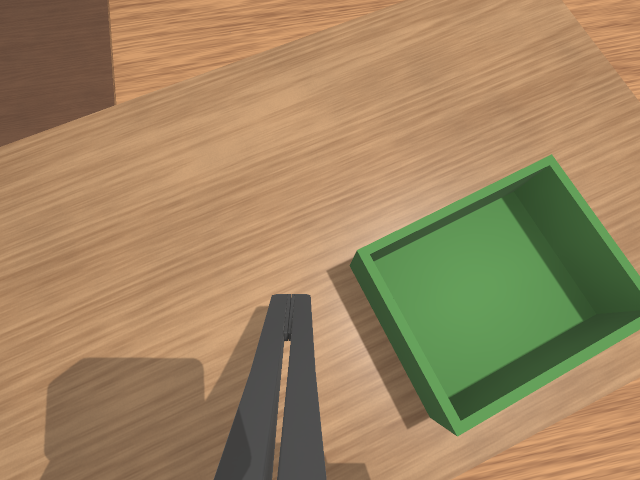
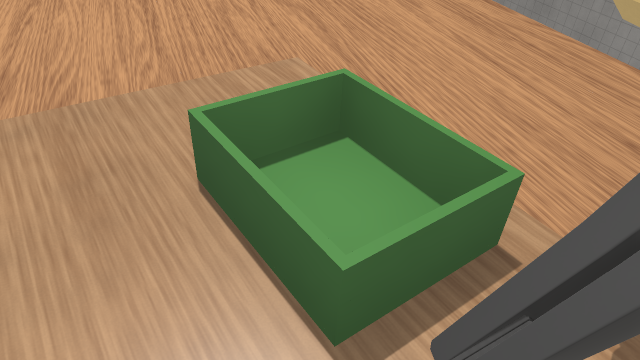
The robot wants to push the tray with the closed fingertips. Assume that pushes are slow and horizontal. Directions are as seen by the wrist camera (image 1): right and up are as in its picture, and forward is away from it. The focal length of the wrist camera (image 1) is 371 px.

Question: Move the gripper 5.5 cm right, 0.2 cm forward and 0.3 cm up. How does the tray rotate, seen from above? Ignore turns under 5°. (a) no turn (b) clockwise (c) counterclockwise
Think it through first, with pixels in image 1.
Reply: The push goes from [291, 297] to [418, 289].
In image 1, it goes mostly right.
The center of mass is at [485, 288]. Projected to the push's height, it's at [499, 284].
The push's line passes through the center of mass.
Pushing right, through the center of mass, slides it with almost no turn.
Answer: a

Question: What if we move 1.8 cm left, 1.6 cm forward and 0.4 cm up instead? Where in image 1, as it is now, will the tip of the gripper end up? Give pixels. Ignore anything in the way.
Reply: [256, 282]
